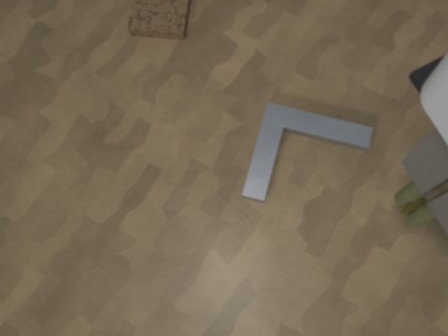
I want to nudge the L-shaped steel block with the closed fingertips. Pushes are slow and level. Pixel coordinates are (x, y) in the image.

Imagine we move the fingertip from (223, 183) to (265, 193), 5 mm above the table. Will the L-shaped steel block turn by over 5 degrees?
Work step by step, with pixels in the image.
In the image, it goes mostly right.
The center of mass is at (294, 141).
The push's line passes below the center of mass.
Pushing right, below the center of mass, turns it counterclockwise.
Answer: Yes
